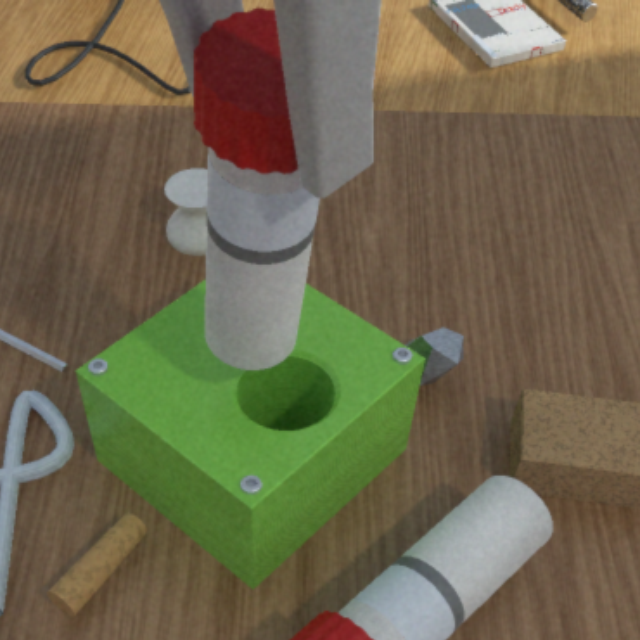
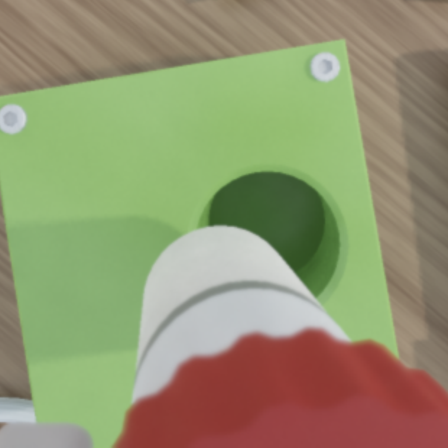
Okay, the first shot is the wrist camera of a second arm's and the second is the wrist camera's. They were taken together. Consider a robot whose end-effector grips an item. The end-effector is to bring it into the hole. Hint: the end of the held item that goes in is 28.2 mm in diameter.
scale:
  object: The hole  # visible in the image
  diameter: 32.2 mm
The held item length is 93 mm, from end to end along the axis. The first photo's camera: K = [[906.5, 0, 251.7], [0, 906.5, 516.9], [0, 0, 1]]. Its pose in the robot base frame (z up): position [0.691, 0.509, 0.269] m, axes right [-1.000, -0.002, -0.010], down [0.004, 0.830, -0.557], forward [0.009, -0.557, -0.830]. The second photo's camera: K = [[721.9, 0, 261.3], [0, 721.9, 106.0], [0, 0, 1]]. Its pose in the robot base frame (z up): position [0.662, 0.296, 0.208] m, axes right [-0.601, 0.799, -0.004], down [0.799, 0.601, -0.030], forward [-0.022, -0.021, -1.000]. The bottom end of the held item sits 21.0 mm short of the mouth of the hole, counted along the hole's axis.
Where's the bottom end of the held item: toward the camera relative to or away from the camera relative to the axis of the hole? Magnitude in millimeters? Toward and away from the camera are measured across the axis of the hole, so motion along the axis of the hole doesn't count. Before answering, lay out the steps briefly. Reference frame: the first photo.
Tip at x=250, y=334, hole at x=285, y=388
Gap along the axis ≈ 21.0 mm
Pushed straight in, it lands at x=251, y=381
Its miss has a component of 7.3 px away from the camera
Scale that way ≈ 2.31 px/mm
Offset = 7.3 / 2.31 = 3.2 mm
Answer: away, 3.2 mm

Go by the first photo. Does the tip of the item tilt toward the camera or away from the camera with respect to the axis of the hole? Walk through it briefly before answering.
If it were straight, the item would be seen about 45° from end-on
It's seen about 38° from end-on
Its back end leans 45 - 38 = 7° toward the camera, so its tip points away from the camera
Answer: away
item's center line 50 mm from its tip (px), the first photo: x=261, y=211
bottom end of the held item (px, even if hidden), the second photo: x=218, y=299
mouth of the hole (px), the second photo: x=267, y=245
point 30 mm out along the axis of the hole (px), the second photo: x=268, y=272
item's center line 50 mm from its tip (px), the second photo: x=250, y=404
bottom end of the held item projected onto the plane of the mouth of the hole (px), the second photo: x=224, y=276

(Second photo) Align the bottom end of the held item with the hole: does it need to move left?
no

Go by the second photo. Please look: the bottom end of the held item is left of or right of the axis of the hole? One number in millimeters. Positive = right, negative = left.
-9.3
